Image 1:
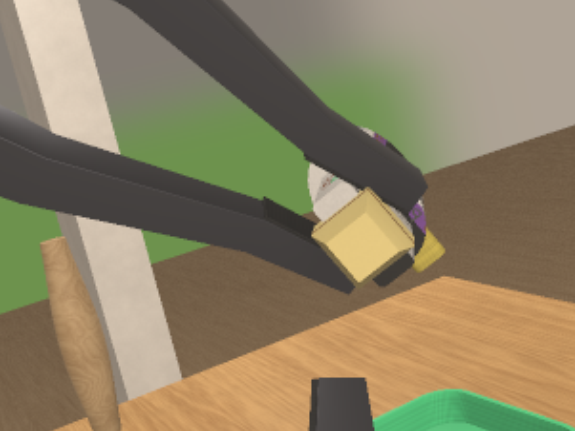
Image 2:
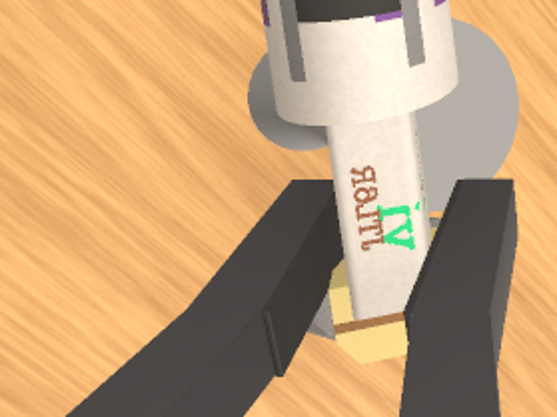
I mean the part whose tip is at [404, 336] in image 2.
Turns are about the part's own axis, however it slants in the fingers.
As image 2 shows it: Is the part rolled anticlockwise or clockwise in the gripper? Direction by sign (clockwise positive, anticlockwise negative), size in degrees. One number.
-16.4
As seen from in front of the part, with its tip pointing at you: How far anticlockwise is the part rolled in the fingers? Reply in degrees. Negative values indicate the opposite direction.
-16.4
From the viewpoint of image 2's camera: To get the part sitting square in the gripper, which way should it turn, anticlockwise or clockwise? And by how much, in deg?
16.4° clockwise
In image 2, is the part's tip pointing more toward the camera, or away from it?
Away
